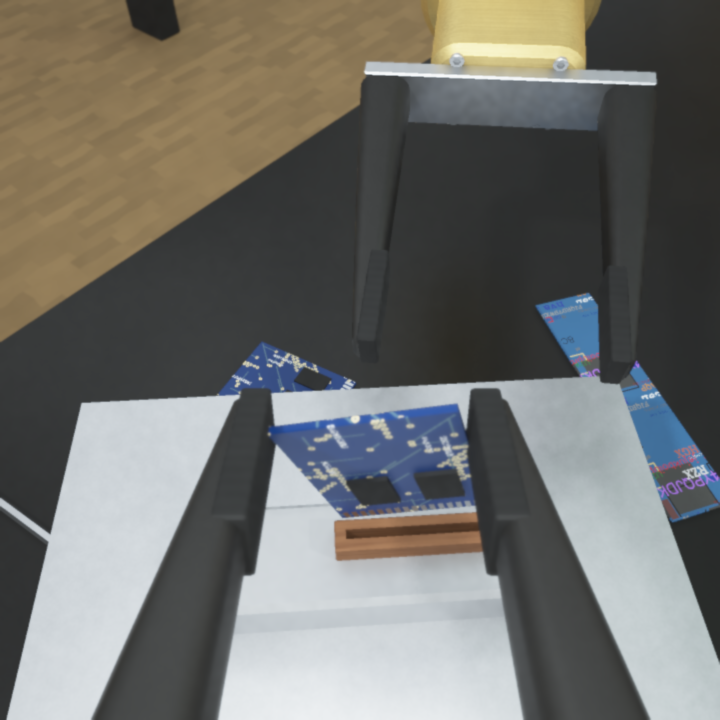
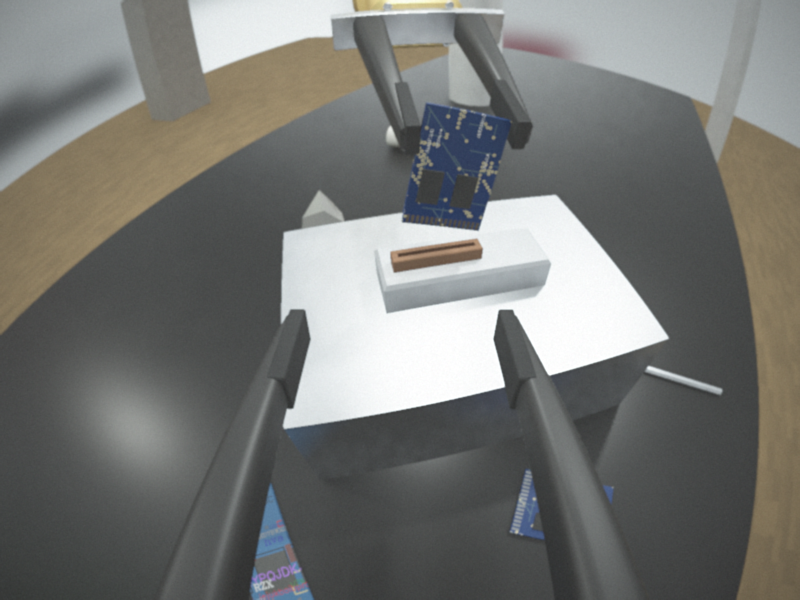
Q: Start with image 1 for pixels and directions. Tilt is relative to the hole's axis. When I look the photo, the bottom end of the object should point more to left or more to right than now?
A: left

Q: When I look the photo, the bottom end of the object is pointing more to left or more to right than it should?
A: right

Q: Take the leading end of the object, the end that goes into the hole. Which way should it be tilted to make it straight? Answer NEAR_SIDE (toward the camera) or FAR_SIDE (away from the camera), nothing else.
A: NEAR_SIDE

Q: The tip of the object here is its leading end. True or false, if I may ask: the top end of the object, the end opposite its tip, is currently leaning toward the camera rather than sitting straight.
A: True

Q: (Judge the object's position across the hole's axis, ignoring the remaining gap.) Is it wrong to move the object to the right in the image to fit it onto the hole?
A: No

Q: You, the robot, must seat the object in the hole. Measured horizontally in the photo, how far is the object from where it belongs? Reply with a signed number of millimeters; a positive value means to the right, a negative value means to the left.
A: -1.4 mm

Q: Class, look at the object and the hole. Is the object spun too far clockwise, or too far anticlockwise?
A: clockwise

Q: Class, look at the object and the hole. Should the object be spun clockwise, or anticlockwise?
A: anticlockwise
